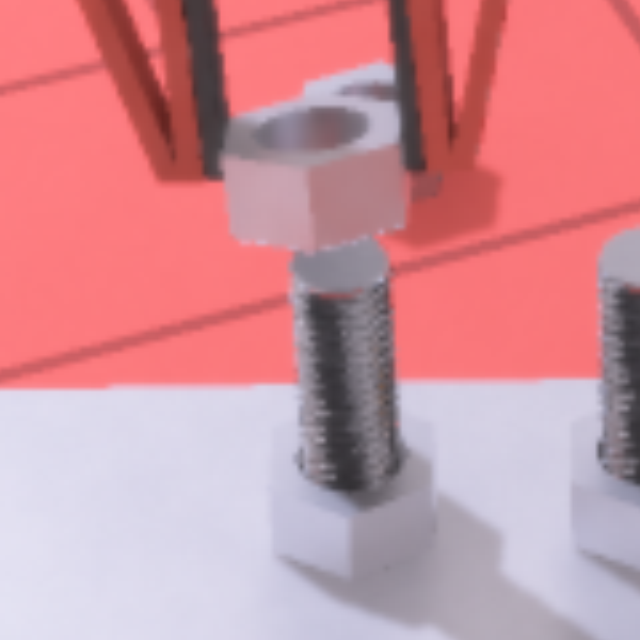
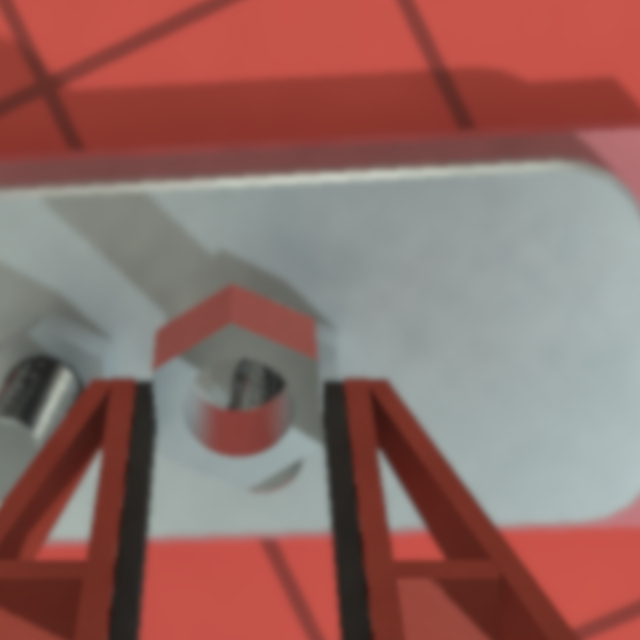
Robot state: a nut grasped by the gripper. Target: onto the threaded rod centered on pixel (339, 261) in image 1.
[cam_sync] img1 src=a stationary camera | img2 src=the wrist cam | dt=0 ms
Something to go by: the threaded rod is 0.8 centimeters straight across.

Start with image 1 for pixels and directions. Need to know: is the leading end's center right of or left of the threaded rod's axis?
left
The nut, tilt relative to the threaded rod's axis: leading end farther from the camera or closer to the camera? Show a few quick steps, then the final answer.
If it were straight, the nut would be seen about 52° from end-on
It's seen about 67° from end-on
Its back end leans 67 - 52 = 15° farther from the camera, so its leading end points closer to the camera
=> closer
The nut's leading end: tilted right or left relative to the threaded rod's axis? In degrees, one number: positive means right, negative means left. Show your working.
Leading end at (322, 215)
10 mm back along its center line: (308, 89)
If it were straight, that would be at (315, 105)
The difference has a component of 6.3 px left
At about 13.86 px/mm, that's 6.3 / 13.86 = 0.5 mm
Its back end leans asin(0.5 / 10) = 3° that way, so its leading end points right
=> 3
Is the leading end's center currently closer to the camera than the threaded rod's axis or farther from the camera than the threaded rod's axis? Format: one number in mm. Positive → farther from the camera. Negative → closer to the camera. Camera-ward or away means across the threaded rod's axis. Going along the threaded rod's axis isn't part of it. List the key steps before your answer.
Image 1: leading end at (322, 215), threaded rod at (339, 261)
Image 2: leading end at (238, 363), threaded rod at (260, 451)
Let g be the gap along the axis, d the offset away from image 1's camera, and s the offset to the right in image 1
s ≈ -1.0 mm
In image 1 it looks 3.4 mm out along the axis: 0.79 g + 0.62 d = 3.4
In image 2 it looks -6.2 mm out along the axis: 0.32 g + 0.88 d + 0.35 s = -6.2
Solving: g = 13.3 mm, d = -11.5 mm
=> -11.5
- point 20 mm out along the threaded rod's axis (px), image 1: (326, 49)
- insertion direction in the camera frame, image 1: [-0.01, 0.83, 0.56]
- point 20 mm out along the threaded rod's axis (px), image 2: (241, 534)
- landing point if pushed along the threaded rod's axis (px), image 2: (252, 321)
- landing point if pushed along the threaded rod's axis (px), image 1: (332, 357)
